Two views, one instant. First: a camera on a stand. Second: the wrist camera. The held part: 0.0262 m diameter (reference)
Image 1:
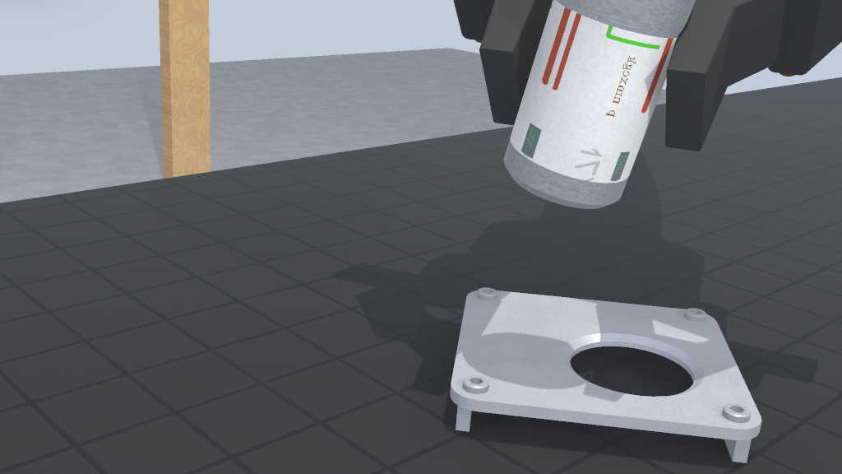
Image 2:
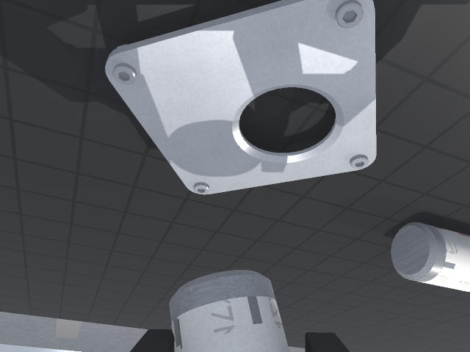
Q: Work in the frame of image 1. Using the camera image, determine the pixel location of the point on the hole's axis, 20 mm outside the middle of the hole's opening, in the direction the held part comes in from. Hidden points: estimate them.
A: [643, 283]
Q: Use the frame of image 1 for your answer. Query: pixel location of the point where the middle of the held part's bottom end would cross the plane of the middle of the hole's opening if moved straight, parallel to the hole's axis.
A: [539, 366]
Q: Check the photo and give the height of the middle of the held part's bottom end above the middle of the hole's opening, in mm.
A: 43
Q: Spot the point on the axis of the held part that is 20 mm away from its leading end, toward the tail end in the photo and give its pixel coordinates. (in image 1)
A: [589, 97]
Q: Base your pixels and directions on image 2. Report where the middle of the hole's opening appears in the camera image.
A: [287, 128]
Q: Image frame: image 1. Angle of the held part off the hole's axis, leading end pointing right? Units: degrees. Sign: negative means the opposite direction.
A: -12
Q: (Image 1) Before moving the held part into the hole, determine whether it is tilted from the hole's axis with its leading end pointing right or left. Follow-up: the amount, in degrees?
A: 12 degrees left
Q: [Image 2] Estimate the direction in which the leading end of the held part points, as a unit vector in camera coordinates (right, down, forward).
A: [-0.20, -0.81, 0.55]
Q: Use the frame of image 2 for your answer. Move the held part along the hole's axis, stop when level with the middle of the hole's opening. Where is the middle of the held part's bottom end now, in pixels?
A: [225, 156]
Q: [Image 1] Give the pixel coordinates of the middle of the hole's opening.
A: [632, 362]
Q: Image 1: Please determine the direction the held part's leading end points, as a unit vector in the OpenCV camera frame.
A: [-0.24, 0.87, 0.44]
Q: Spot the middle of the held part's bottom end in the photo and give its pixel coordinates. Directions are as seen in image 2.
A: [219, 286]
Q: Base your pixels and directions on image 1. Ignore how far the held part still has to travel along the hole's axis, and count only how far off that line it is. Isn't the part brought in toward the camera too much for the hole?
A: Yes
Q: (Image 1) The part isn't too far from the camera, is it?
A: No, it isn't.
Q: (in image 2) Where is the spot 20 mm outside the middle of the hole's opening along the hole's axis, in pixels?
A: [292, 182]
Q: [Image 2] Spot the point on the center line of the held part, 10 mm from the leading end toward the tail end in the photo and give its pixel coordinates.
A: [227, 327]
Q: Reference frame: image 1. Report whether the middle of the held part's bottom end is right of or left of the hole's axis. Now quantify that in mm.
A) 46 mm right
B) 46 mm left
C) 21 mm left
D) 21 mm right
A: C
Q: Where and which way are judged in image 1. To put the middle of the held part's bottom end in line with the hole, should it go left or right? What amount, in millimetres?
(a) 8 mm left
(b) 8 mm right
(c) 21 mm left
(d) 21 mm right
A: d
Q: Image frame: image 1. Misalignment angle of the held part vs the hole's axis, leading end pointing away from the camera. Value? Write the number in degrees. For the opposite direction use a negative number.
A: 5
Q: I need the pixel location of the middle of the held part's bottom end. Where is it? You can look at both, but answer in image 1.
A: [559, 184]
